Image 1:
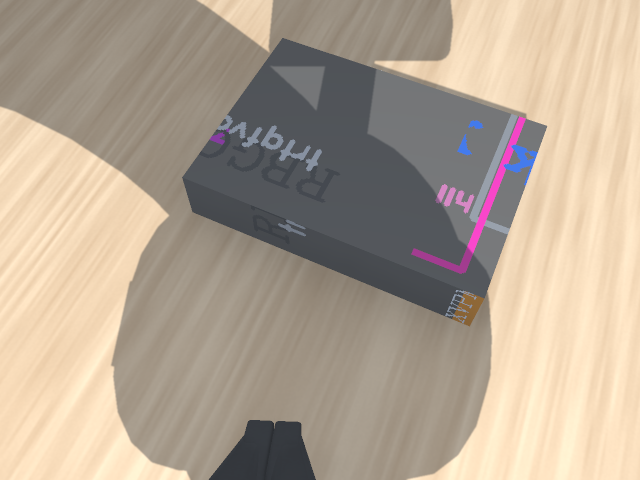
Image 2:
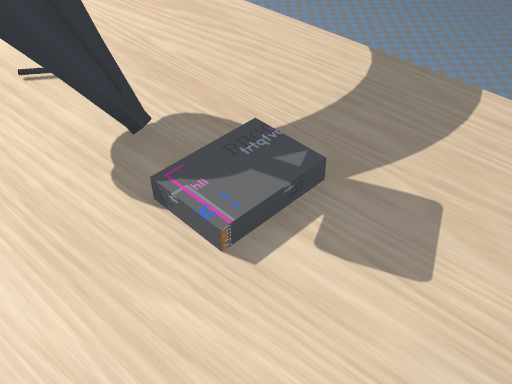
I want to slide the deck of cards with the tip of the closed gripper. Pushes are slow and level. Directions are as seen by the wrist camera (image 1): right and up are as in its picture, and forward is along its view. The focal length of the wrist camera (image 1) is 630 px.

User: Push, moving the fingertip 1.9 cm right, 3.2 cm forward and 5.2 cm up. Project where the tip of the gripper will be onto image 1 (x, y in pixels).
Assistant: (351, 213)

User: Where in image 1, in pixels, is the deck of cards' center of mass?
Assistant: (368, 169)

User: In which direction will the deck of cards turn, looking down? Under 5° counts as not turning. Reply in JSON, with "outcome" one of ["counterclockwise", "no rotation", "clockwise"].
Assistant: {"outcome": "no rotation"}
